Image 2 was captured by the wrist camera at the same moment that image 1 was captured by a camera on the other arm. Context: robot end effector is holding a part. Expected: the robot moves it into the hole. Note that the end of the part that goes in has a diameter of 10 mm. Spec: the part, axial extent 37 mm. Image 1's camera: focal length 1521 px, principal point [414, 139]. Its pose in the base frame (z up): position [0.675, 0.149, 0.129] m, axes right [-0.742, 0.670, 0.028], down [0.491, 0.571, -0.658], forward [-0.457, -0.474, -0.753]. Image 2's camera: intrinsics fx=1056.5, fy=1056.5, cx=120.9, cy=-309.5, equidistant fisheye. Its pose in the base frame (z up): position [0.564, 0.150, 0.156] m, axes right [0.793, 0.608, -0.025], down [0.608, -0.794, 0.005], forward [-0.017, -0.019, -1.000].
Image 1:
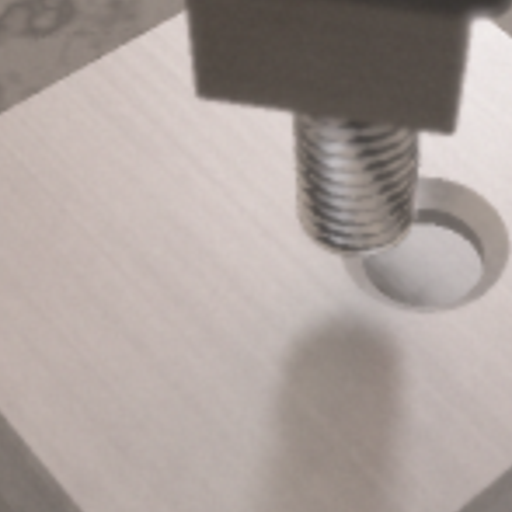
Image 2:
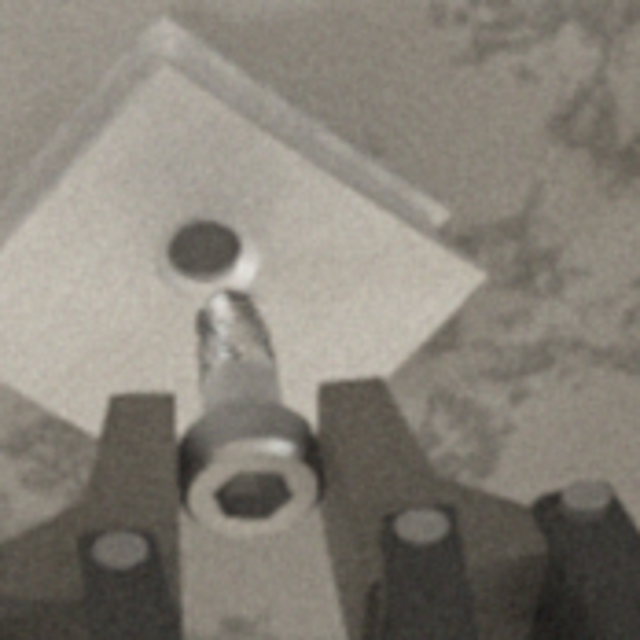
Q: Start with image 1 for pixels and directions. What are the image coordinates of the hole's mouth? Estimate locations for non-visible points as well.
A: [424, 242]

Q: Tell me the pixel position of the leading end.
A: [357, 212]

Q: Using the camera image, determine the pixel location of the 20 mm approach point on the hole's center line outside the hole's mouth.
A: [432, 82]

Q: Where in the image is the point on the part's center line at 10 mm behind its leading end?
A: [357, 131]

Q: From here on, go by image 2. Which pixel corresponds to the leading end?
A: [230, 314]

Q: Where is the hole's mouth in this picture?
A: [205, 259]

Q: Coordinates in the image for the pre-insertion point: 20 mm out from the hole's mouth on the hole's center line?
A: [213, 339]

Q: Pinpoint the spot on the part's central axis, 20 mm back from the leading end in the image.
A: [241, 402]

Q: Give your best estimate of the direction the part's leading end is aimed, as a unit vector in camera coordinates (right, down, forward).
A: [0.03, 0.00, 1.00]

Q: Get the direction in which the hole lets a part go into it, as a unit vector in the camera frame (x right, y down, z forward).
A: [0.03, 0.00, 1.00]

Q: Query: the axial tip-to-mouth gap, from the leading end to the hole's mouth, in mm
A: 6.7 mm

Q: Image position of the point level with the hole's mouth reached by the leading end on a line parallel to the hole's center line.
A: [227, 289]

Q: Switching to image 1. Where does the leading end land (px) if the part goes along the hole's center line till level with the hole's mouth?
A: [357, 261]

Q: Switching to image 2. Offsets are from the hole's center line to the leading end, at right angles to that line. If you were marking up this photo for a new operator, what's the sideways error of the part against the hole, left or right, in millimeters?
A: Right, 2.5 mm

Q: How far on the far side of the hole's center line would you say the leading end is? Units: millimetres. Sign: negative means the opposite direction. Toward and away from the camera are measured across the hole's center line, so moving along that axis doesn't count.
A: 5.6

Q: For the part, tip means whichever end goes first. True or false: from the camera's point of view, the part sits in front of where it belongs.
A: False
